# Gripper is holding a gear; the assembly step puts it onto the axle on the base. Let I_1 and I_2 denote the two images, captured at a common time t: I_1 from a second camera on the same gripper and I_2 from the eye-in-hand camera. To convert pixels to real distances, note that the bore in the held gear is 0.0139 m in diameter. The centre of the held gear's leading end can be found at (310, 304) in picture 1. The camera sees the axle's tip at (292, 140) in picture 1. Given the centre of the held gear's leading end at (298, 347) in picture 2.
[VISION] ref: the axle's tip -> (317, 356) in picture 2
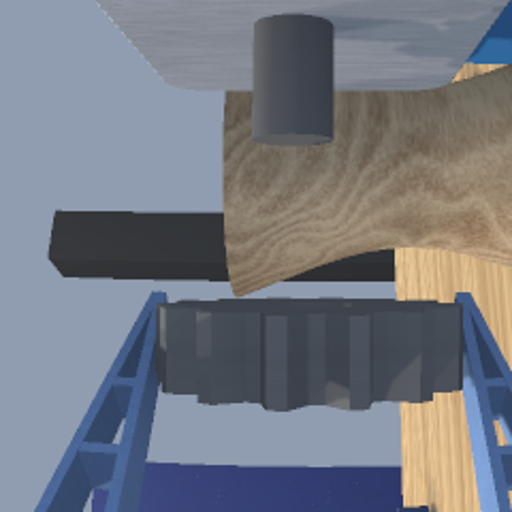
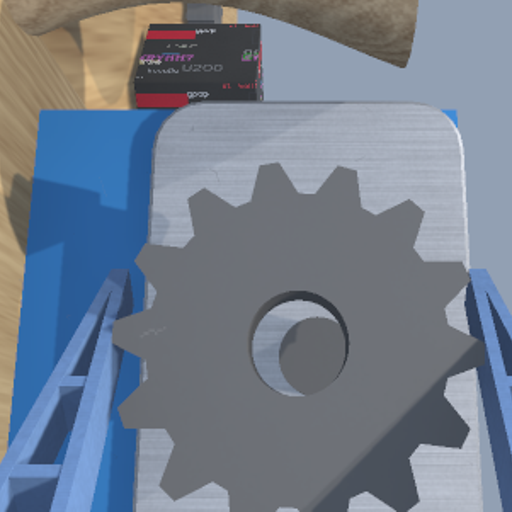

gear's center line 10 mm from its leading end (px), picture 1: (310, 365)
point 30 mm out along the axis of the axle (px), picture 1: (292, 321)
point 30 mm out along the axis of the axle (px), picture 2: (318, 346)
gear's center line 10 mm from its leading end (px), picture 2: (298, 343)
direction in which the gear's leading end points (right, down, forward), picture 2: [0.00, 0.31, 0.95]
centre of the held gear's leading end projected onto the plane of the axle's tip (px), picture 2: (300, 356)
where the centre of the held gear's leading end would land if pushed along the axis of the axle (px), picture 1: (310, 140)
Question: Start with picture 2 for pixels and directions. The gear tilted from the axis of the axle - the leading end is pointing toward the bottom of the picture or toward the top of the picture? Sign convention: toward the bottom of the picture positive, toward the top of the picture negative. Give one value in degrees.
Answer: 0
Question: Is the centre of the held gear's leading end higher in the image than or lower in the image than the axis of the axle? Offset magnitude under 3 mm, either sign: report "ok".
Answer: ok
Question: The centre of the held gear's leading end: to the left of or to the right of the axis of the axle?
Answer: left
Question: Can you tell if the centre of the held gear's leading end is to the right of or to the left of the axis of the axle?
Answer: left
